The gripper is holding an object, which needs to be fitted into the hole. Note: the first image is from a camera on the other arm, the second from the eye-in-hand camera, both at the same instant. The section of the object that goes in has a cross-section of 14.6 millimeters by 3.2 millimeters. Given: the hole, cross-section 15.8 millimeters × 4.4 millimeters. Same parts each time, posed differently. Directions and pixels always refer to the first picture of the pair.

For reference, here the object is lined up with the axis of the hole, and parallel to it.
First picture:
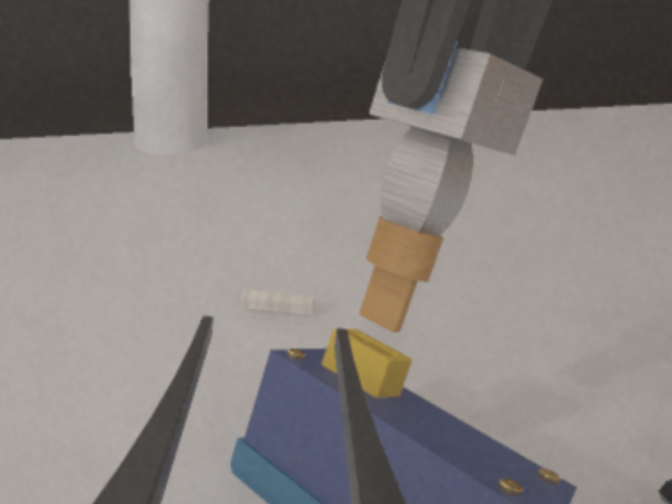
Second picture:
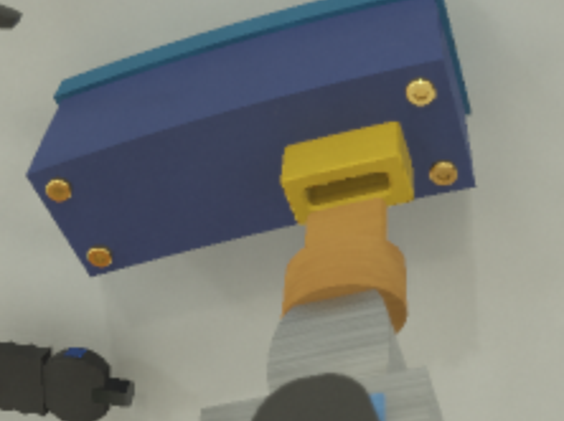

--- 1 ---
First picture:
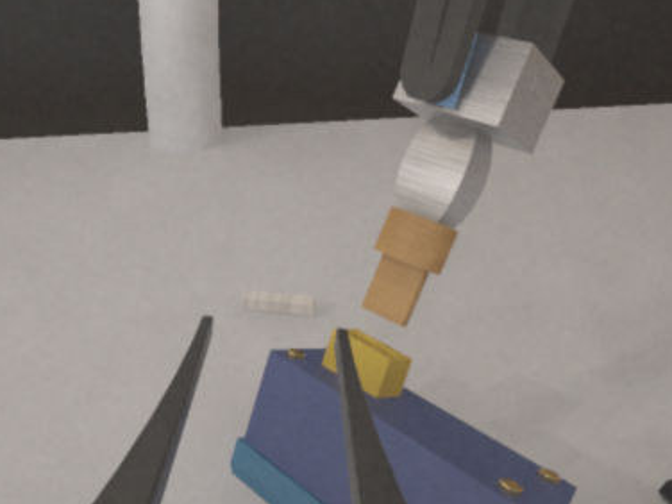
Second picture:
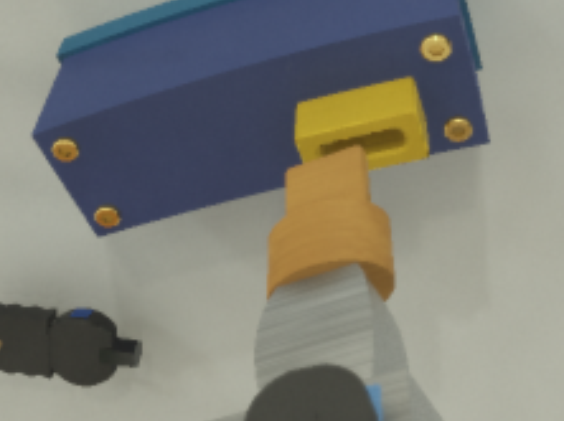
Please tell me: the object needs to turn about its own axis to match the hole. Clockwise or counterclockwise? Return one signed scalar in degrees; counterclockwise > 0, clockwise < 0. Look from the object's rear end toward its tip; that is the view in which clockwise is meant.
-7
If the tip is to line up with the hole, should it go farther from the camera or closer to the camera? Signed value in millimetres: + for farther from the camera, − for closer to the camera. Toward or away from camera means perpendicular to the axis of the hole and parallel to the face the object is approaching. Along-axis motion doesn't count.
+7.7
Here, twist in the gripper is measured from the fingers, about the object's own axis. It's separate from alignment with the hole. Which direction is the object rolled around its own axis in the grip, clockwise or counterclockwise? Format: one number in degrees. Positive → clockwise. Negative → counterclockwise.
-7
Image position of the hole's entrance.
[372, 343]
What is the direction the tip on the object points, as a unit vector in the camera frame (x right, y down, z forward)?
[-0.36, 0.92, 0.16]

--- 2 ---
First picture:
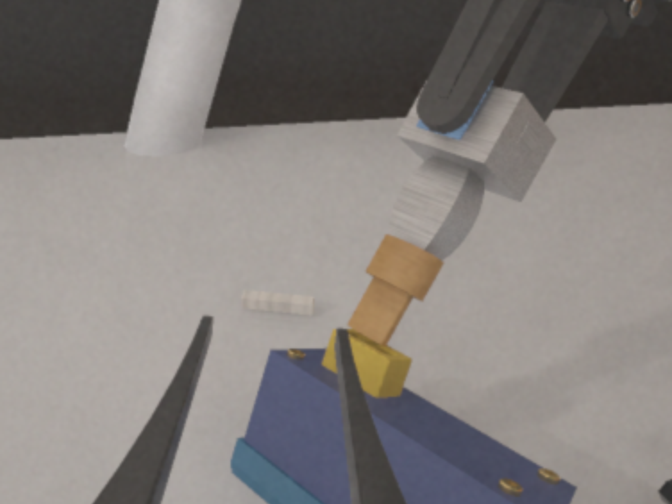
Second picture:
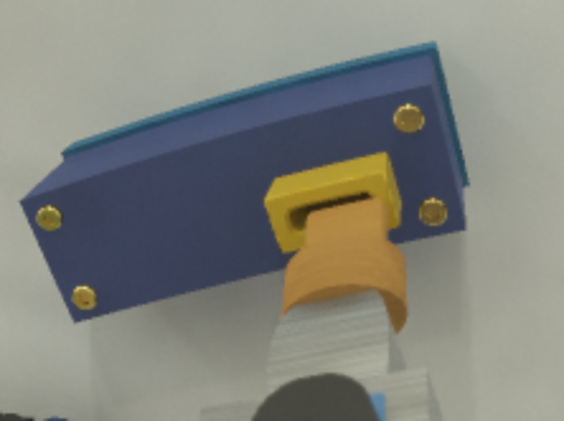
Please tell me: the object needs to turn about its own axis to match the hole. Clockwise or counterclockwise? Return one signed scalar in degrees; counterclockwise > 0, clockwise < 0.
0
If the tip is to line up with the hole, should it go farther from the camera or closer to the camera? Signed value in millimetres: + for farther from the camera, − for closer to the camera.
-1.7
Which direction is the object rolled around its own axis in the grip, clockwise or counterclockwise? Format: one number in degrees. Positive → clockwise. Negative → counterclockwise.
0
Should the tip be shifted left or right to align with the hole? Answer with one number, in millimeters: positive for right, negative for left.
+2.5
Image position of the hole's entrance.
[372, 343]
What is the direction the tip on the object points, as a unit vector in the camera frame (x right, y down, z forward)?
[-0.48, 0.88, 0.06]

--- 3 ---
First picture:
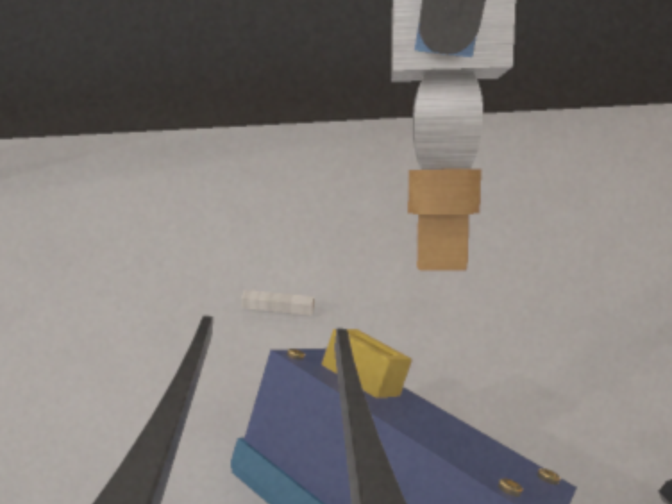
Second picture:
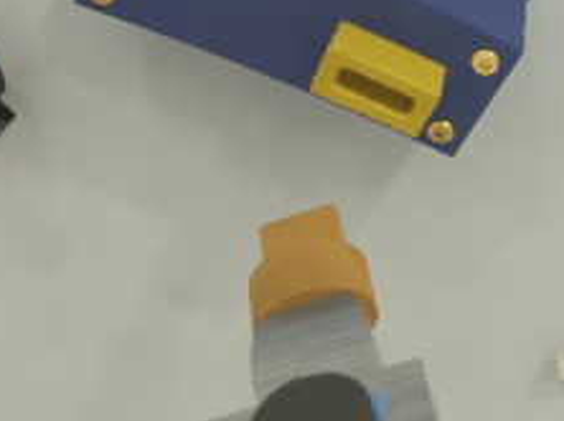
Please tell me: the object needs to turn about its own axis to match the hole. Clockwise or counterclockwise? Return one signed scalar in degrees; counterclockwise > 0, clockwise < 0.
-39
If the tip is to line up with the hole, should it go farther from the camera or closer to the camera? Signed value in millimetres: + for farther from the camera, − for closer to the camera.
-11.3
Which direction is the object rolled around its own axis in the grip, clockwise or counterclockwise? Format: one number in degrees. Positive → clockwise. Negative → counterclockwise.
0
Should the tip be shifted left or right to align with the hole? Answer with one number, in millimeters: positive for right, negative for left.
-12.2
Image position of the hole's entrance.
[372, 343]
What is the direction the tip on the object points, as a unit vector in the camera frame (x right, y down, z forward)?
[0.01, 0.98, 0.18]

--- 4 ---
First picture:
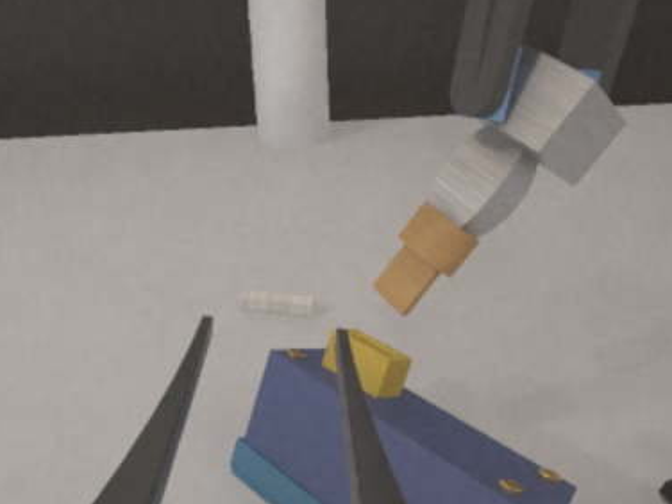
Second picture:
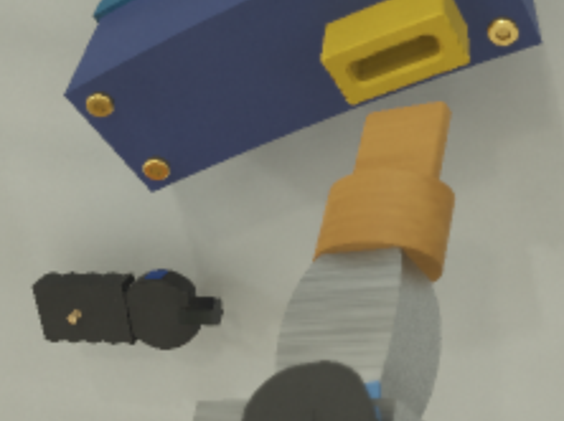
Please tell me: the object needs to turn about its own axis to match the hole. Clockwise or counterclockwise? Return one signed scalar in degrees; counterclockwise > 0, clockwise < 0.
0
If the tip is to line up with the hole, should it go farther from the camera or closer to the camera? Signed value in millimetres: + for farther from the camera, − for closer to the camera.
-3.1
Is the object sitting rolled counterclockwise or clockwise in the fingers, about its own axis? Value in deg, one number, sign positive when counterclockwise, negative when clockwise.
+8
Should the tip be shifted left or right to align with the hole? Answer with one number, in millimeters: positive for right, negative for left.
-0.6
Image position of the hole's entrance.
[372, 343]
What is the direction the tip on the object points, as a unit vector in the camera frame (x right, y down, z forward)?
[-0.57, 0.78, 0.27]
